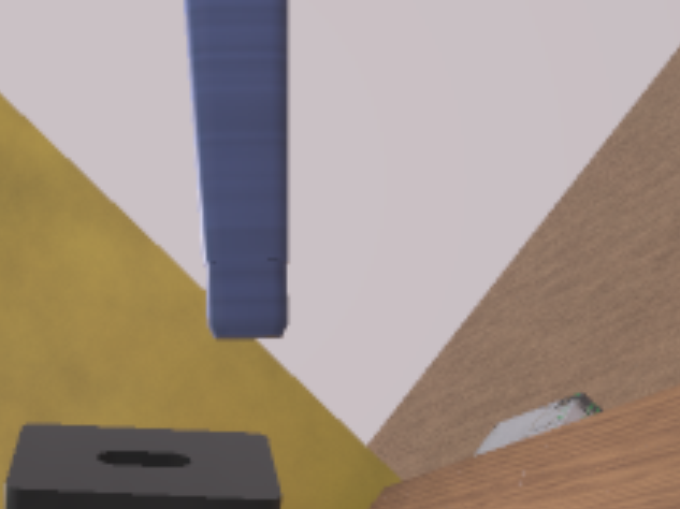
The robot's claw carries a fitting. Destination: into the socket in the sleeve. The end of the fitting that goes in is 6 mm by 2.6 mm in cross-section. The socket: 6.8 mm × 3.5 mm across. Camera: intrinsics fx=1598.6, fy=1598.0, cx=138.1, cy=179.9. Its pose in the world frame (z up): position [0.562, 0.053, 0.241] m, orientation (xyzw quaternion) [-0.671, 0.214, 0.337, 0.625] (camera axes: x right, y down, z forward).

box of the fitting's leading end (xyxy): [214, 335, 282, 339]
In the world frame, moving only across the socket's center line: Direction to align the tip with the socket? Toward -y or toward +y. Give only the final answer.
-y
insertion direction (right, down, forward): [-0.04, 0.99, 0.13]
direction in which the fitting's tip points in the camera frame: [0.02, 0.98, -0.20]
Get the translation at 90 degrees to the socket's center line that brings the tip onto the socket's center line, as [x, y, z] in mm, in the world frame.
[-4.5, -3.1, 5.2]
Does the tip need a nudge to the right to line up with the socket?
no
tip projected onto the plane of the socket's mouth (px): (242, 453)
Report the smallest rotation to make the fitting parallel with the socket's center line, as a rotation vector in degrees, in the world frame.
[12, 6, -14]
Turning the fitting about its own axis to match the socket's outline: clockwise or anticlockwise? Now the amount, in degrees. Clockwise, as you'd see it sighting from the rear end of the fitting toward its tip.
3° clockwise
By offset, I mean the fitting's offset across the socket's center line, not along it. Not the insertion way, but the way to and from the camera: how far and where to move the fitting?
2.5 mm closer to the camera
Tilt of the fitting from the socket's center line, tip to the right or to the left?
right
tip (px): (248, 337)
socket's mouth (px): (144, 458)
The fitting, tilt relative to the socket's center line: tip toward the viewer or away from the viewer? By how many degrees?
19° toward
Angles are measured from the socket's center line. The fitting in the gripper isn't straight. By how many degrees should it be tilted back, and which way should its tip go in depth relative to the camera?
19°, tip away from the camera
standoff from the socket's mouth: 8.7 mm
